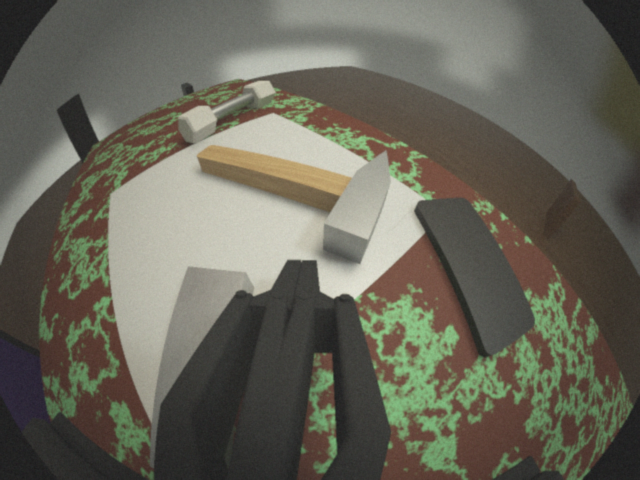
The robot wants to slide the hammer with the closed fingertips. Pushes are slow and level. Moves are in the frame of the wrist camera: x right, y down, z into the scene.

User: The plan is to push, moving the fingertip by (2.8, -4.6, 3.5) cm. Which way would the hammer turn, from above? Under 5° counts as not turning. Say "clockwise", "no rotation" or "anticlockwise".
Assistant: no rotation

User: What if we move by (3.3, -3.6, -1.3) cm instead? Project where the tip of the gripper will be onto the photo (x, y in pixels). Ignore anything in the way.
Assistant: (360, 215)
